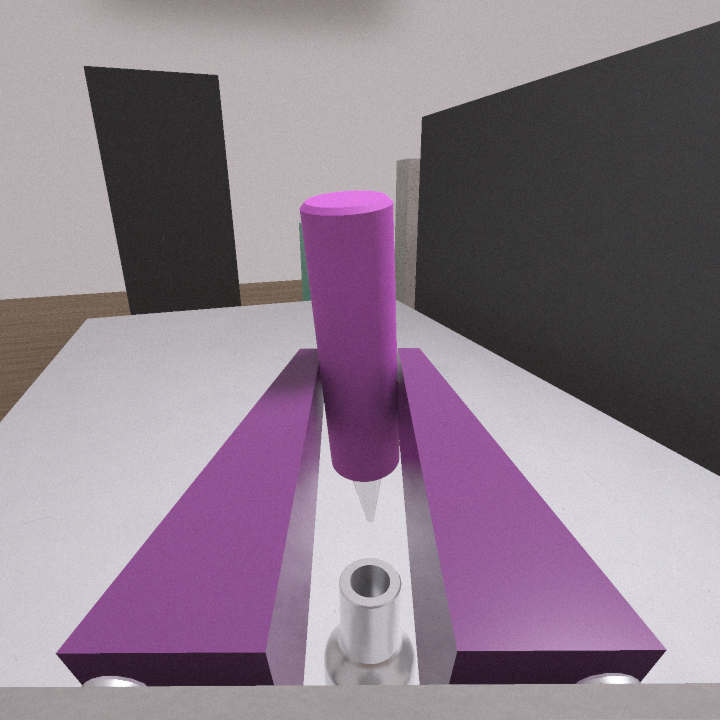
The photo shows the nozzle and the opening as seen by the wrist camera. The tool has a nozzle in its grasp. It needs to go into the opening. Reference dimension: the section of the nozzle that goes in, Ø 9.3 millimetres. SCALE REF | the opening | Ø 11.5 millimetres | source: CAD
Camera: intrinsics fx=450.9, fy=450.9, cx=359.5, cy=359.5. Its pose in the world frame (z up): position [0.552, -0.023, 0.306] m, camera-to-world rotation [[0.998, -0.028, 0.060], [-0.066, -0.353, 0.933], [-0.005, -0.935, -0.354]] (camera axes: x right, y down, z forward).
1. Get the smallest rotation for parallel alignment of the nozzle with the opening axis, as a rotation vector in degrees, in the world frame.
[-9, 4, 0]

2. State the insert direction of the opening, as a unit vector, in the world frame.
[0.00, 0.00, -1.00]

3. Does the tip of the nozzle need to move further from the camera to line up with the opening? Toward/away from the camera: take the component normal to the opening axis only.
yes

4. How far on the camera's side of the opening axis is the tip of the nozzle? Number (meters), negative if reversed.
0.003

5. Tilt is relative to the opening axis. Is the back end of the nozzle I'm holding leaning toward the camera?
Yes.

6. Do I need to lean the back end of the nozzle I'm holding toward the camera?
No.

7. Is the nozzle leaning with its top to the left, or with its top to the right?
Top to the left

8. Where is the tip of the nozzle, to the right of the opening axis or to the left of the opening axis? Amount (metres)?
0.000 m

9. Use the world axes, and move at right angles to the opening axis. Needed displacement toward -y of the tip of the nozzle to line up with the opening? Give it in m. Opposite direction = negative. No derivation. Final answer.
-0.003
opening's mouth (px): [370, 580]
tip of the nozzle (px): [370, 519]
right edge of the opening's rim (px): [390, 580]
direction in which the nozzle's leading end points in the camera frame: [0.06, 0.86, 0.50]
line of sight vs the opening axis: 43.2°
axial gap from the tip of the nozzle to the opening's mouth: 0.024 m
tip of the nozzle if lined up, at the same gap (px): [370, 511]
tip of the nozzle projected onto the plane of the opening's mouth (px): [369, 589]
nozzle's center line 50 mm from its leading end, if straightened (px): [370, 336]
